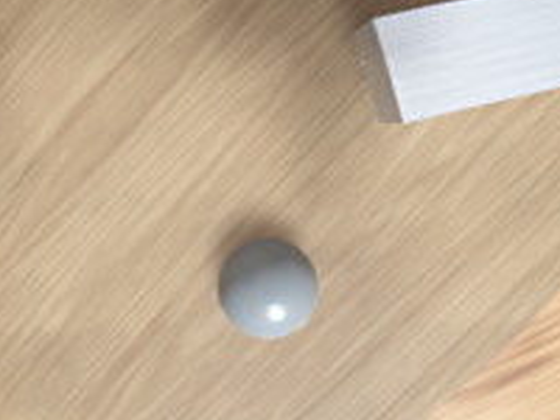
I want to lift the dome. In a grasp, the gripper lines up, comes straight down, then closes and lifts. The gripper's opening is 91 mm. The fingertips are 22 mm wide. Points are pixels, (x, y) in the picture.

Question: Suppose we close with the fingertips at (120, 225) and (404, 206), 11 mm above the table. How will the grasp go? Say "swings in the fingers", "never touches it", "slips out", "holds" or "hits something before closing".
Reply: never touches it
